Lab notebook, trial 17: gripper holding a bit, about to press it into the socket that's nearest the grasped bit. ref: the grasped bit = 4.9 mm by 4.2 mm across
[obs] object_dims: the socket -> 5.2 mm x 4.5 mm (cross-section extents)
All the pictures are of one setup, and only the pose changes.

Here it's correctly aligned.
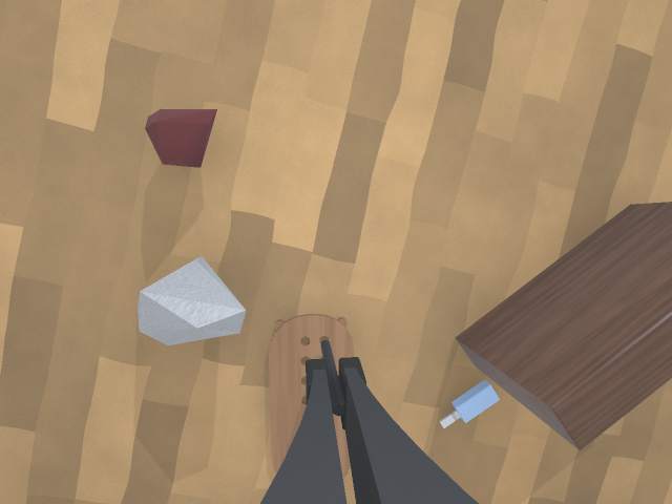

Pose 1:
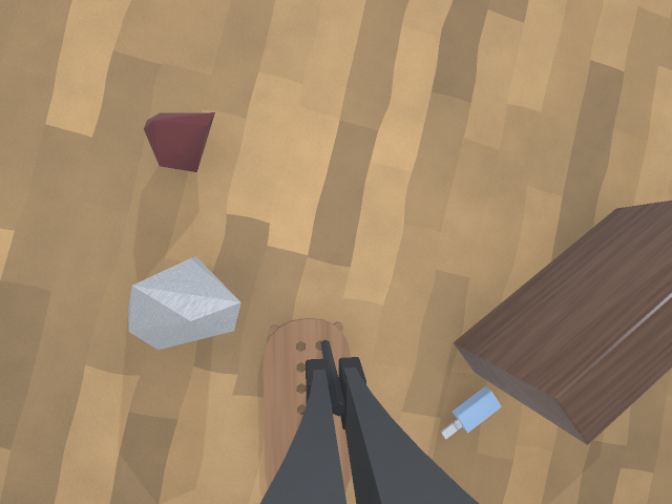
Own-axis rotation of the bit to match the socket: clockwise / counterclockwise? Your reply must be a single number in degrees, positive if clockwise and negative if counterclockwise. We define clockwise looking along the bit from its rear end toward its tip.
+3

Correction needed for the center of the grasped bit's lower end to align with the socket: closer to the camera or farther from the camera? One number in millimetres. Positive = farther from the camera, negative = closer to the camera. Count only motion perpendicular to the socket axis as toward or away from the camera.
+0.2

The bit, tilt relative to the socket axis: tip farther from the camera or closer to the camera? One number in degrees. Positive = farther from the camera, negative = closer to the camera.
-5

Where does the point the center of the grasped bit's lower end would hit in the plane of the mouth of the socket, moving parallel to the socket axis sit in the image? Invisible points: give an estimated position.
(324, 343)
